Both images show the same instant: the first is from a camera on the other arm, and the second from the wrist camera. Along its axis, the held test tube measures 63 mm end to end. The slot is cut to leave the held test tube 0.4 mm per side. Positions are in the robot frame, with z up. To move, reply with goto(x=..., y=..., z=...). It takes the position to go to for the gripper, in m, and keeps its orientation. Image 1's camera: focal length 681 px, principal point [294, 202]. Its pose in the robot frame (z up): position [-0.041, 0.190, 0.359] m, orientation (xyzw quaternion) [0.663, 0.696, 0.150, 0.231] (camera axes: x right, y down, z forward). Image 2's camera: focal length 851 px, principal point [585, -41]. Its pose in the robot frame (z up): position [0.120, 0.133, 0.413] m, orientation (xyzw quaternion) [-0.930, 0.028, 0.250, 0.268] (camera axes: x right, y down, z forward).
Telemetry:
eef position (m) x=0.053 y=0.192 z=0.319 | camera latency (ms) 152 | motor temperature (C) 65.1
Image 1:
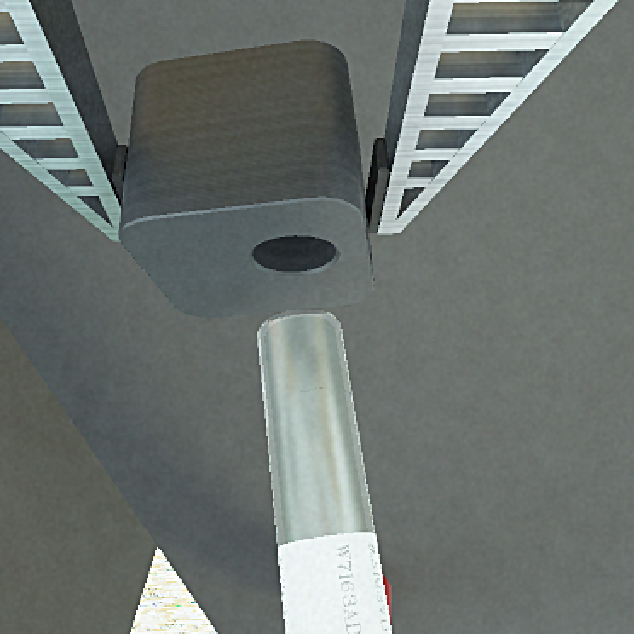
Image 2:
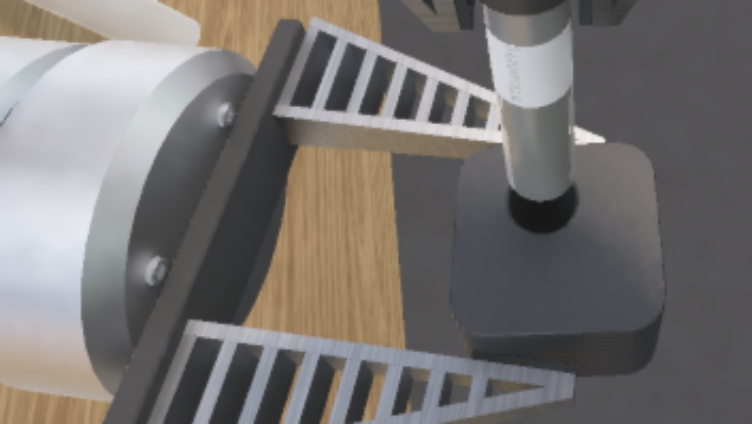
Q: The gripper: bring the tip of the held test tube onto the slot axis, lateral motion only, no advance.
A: goto(x=0.053, y=0.192, z=0.319)

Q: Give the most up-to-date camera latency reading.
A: 152 ms
